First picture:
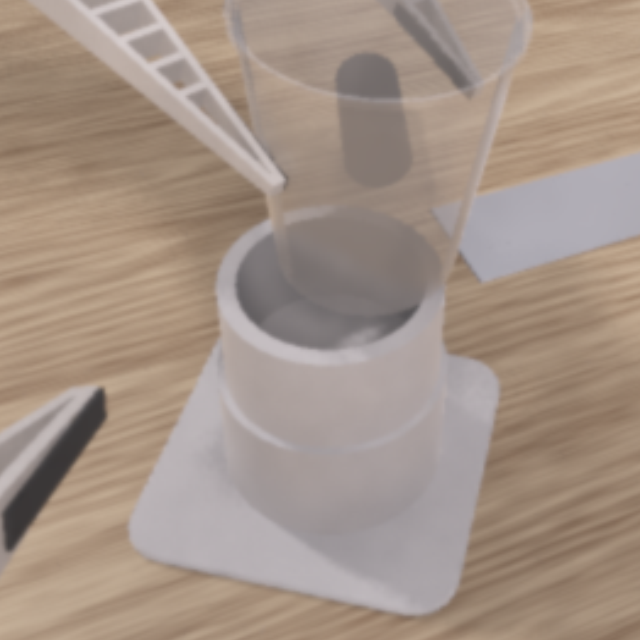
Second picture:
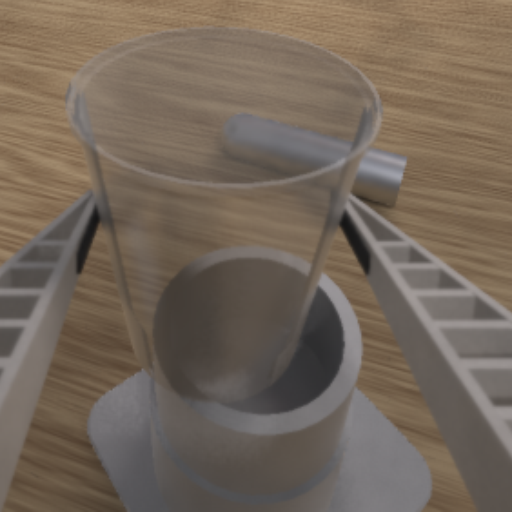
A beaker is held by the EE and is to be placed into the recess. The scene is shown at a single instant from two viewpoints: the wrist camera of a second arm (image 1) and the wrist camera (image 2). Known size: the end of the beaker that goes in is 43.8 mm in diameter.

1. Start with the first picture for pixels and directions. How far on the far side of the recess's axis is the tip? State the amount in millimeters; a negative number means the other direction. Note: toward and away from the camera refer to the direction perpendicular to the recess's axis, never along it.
7.9

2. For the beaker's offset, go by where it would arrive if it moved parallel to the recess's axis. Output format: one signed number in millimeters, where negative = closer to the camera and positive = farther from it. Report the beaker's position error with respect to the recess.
7.9

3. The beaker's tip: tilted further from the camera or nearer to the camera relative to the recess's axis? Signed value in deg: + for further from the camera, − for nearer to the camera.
3

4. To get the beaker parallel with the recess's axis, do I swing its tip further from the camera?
No

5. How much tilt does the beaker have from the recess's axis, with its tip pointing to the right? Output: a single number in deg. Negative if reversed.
-2

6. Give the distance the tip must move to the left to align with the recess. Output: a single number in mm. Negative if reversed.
8.5

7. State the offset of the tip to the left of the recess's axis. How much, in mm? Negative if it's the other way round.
-8.5
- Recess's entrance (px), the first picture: (331, 278)
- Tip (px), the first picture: (366, 248)
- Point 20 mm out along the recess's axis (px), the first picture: (330, 216)
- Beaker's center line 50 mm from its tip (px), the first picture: (375, 88)
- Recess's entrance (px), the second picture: (256, 326)
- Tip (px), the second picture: (213, 322)
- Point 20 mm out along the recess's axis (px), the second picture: (261, 276)
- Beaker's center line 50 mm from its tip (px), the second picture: (219, 170)
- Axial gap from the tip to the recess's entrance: 2.5 mm
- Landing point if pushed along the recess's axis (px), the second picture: (213, 328)
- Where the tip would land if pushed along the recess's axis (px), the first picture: (366, 256)

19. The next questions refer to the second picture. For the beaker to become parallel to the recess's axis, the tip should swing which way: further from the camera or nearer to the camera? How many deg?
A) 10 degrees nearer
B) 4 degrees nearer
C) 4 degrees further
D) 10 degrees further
C

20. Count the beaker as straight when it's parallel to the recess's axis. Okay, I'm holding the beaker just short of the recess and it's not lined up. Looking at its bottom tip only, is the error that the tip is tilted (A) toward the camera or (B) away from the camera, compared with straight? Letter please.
A

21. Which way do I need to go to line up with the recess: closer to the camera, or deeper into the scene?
Deeper into the scene.

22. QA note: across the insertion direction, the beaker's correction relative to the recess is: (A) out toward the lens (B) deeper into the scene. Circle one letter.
B
